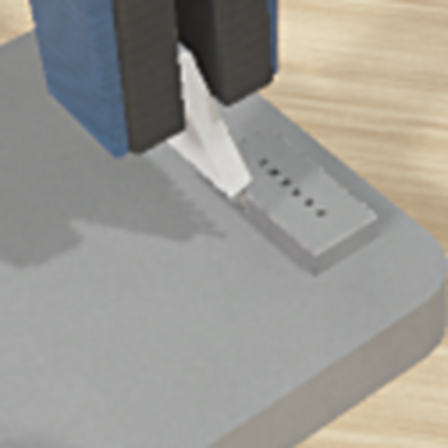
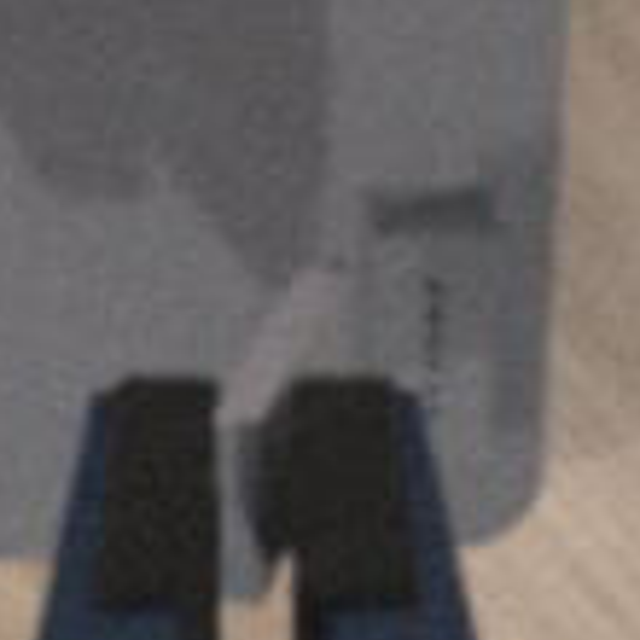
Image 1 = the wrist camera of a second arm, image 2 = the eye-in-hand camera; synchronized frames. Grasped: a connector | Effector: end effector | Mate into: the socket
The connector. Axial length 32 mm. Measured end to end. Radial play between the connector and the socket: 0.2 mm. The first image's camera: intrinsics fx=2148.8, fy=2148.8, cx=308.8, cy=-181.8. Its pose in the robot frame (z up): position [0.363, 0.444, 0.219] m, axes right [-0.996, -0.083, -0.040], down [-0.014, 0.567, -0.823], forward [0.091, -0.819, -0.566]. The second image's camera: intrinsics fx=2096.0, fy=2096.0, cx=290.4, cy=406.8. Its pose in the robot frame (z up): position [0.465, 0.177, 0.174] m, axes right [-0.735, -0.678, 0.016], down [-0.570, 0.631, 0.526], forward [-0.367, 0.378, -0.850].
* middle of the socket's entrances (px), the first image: (290, 186)
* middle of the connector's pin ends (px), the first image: (220, 187)
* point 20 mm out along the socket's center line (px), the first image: (283, 74)
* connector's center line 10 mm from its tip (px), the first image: (196, 140)
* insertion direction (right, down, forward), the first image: [0.04, 0.82, 0.57]
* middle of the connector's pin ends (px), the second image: (337, 326)
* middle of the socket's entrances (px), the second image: (433, 352)
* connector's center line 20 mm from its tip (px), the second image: (279, 437)
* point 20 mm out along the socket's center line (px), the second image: (452, 477)
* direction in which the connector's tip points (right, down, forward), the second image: [0.25, -0.46, 0.85]
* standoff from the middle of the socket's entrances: 2 mm
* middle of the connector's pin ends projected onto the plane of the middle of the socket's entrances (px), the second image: (336, 313)
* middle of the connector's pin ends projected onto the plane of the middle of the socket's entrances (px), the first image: (221, 200)
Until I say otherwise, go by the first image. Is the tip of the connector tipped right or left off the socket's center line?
right
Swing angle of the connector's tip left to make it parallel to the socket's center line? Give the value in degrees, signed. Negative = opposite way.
+14
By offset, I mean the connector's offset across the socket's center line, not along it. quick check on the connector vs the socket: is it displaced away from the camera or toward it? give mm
toward the camera, 1 mm
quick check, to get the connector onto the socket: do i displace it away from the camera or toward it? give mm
away from the camera, 1 mm
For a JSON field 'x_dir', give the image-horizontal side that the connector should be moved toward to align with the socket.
right
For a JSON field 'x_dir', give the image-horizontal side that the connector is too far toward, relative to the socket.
left
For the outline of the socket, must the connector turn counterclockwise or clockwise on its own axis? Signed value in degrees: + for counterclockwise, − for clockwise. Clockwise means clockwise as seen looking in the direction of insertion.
+2
